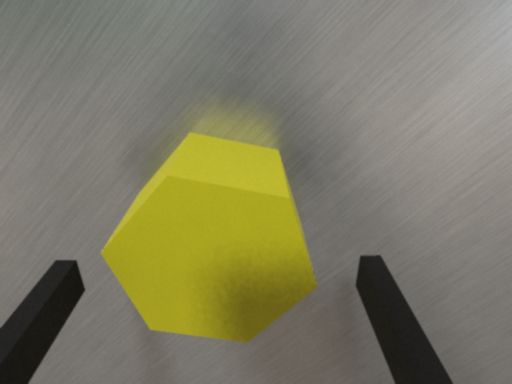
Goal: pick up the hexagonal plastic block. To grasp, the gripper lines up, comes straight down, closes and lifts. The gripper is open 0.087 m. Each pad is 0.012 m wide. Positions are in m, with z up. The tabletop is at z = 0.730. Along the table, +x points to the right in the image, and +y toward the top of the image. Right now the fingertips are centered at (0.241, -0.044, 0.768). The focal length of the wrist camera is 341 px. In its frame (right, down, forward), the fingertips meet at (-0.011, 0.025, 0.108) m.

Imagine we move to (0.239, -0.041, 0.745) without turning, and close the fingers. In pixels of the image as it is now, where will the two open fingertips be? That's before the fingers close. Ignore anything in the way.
(101, 227) and (334, 224)

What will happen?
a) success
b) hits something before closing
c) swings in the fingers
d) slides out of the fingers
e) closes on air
a
